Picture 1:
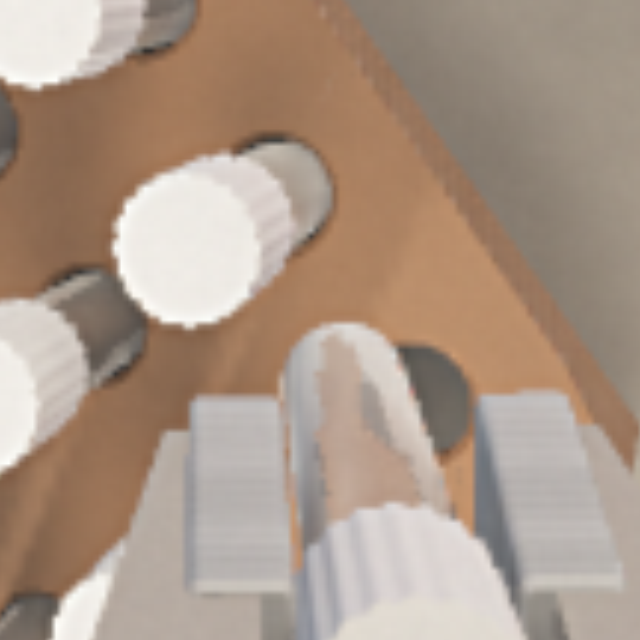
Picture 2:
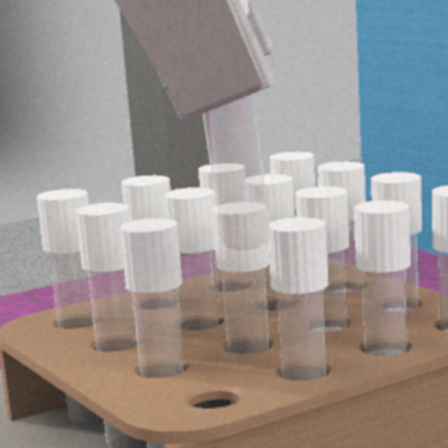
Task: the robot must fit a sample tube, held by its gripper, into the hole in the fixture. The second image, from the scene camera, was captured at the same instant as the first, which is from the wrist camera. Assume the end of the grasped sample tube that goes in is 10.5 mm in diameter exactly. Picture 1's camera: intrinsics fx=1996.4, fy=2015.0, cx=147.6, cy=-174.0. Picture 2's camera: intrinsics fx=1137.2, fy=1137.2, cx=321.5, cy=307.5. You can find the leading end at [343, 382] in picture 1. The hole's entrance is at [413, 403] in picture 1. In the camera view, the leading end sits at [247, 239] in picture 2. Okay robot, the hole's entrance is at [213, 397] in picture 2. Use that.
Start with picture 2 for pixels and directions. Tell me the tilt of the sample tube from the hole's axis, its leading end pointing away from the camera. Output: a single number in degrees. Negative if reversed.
14
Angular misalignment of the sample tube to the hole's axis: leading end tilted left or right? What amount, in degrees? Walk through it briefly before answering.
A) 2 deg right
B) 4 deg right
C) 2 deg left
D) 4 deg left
Leading end at [247, 239]
20 mm back along its center line: [234, 154]
If it were straight, that would be at [241, 147]
The difference has a component of 7.1 px left
At about 4.84 px/mm, that's 7.1 / 4.84 = 1.5 mm
Its back end leans asin(1.5 / 20) = 4° that way, so its leading end points right
Answer: B
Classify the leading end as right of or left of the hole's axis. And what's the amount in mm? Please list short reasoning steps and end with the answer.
Leading end at [247, 239], hole at [213, 397]
Gap along the axis ≈ 35.7 mm
Pushed straight in, it lands at [257, 394]
Its miss has a component of 43.4 px right
Scale that way ≈ 4.48 px/mm
Offset = 43.4 / 4.48 = 9.7 mm
Answer: right, 9.7 mm
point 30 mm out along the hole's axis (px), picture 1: [362, 482]
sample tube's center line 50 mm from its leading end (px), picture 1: [398, 619]
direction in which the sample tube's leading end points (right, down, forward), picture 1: [0.03, 0.00, 1.00]
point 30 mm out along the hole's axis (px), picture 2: [203, 268]
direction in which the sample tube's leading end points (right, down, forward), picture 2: [0.09, 0.85, 0.53]
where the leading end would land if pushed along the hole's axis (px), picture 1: [407, 305]
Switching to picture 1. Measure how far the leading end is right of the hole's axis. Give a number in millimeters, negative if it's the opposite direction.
-0.5
